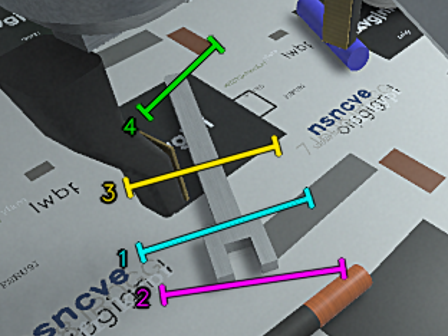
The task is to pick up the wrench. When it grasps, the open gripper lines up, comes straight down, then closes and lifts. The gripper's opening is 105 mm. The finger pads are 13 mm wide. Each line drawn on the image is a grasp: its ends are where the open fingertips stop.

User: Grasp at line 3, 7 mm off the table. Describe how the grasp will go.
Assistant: It's held firmly, and lifts cleanly.
